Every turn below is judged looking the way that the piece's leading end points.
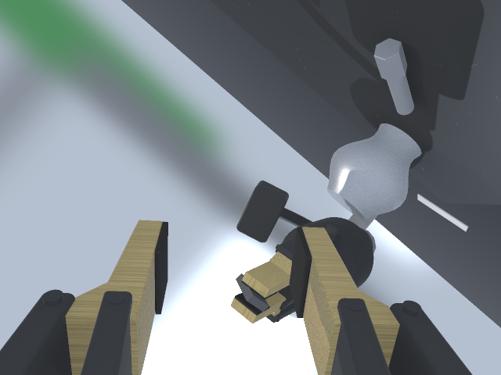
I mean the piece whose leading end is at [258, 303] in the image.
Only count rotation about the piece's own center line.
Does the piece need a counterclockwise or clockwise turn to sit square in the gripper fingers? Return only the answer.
clockwise
